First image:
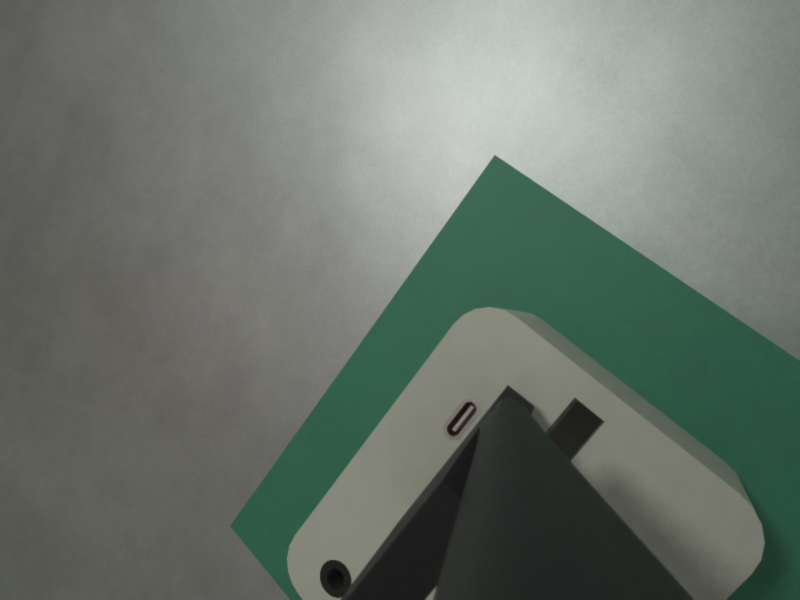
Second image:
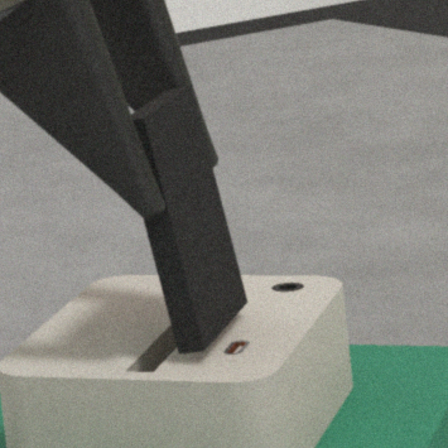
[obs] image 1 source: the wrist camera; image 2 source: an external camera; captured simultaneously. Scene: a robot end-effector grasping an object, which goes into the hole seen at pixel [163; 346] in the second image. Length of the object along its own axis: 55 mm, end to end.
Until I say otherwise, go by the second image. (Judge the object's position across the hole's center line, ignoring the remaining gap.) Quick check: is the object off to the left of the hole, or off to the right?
It's off to the right.

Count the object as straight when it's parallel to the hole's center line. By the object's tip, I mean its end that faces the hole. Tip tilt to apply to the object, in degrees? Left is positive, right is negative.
+8.4°

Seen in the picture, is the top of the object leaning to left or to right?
left

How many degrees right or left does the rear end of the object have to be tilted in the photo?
8.4° right.

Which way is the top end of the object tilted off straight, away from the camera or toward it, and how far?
Away from the camera, 2.9 degrees

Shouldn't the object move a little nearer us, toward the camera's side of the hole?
Yes

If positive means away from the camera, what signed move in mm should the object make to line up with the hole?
-2 mm
